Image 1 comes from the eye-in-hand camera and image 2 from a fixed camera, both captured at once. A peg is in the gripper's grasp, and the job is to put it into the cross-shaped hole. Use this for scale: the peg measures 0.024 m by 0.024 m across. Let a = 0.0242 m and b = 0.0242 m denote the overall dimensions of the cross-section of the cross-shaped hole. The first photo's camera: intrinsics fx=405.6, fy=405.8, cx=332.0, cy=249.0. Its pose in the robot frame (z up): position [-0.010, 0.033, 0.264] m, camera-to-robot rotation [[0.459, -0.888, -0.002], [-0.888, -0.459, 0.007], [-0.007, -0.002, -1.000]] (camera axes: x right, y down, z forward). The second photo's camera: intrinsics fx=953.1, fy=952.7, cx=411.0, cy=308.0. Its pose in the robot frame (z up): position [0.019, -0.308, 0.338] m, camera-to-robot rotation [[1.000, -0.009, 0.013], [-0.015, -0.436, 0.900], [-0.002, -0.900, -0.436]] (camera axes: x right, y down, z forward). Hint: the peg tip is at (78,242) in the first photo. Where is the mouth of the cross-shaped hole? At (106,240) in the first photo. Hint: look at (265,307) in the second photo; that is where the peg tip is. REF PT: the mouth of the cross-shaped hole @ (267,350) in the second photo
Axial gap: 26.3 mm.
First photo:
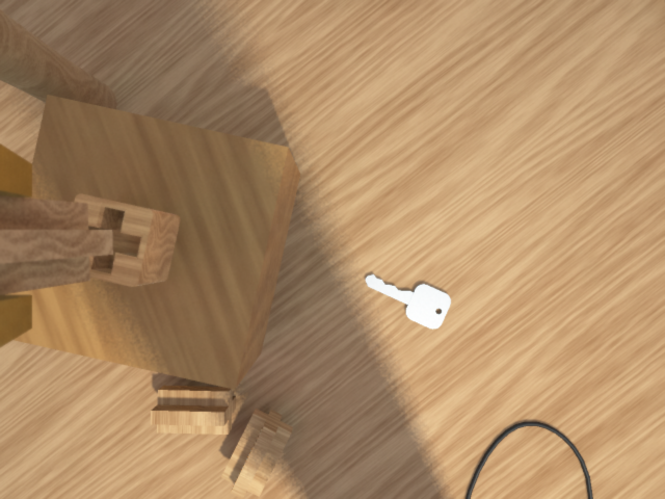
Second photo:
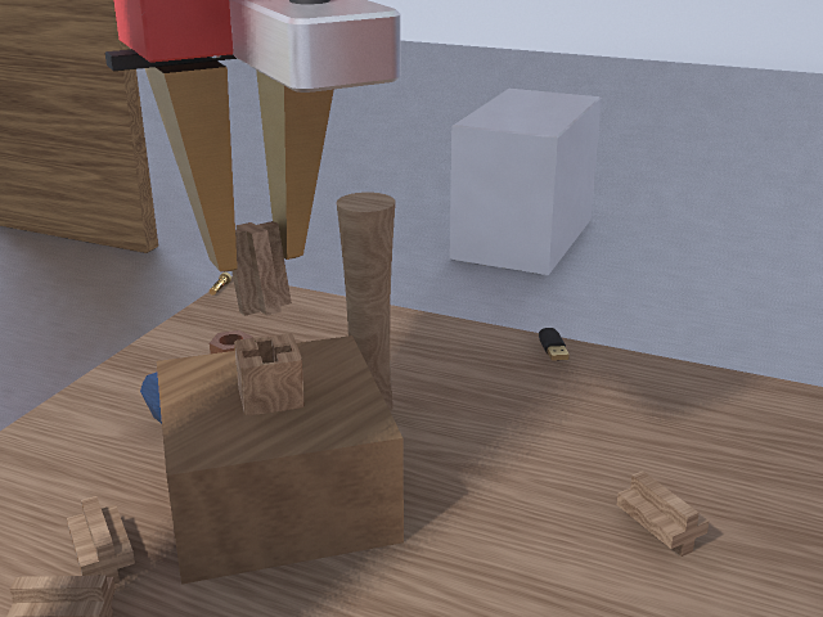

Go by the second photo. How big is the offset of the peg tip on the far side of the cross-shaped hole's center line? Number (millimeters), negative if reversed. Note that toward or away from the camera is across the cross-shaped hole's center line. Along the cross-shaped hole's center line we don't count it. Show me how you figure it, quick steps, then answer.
The second photo: leading end at (265,307), cross-shaped hole at (267,350)
The first photo: leading end at (78,242), cross-shaped hole at (106,240)
Let g be the gap along the axis, d the offset away from the second photo's camera, and s the offset to the right in the second photo
s ≈ 0.8 mm
In the second photo it looks 20.3 mm out along the axis: 0.88 g + 0.47 d = 20.3
In the first photo it looks 7.6 mm out along the axis: 0.49 g + 0.84 d - 0.24 s = 7.6
Solving: g = 26.3 mm, d = -6.1 mm
So: -6.1

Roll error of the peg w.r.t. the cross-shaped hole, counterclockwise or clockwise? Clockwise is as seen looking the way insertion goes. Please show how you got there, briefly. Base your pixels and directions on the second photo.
Across its leading end, its midline runs from (242,314) to (289,301)
Matched to the cross-shaped hole, that would run from (240,312) to (290,303)
So it's rolled about 12° counterclockwise
So: counterclockwise

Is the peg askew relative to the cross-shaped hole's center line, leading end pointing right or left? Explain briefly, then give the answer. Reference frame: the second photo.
Leading end at (265,307)
30 mm back along its center line: (254,248)
If it were straight, that would be at (261,250)
The difference has a component of 6.2 px left
At about 2.16 px/mm, that's 6.2 / 2.16 = 2.9 mm
Its back end leans asin(2.9 / 30) = 6° that way, so its leading end points right
So: right

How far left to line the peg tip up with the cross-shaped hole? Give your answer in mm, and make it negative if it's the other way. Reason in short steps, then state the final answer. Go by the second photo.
Leading end at (265,307), cross-shaped hole at (267,350)
Gap along the axis ≈ 26.3 mm
Pushed straight in, it lands at (269,355)
Its miss has a component of 1.5 px right
Scale that way ≈ 2.04 px/mm
Offset = 1.5 / 2.04 = 0.7 mm
So: 0.7

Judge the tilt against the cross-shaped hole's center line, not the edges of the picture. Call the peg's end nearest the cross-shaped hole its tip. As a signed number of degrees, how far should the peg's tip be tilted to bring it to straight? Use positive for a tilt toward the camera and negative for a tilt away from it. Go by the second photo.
-8°

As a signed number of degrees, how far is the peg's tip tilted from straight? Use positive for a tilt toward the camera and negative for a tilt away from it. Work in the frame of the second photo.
+8°
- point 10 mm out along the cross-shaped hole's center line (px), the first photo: (90,239)
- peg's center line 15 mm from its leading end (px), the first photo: (35,243)
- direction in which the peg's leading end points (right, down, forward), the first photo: [0.17, -0.05, 0.98]
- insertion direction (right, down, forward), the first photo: [0.01, 0.00, 1.00]
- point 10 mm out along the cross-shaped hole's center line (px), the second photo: (266,332)
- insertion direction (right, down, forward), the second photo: [0.00, 0.90, 0.44]
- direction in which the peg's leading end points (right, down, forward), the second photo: [0.12, 0.94, 0.32]
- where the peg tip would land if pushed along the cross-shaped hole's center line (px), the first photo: (122,243)

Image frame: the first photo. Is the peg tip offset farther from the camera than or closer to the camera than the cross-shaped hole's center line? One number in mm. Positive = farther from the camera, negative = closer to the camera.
-6.1

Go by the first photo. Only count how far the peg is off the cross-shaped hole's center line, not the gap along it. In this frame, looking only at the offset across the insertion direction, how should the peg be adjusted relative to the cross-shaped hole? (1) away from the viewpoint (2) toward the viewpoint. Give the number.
1
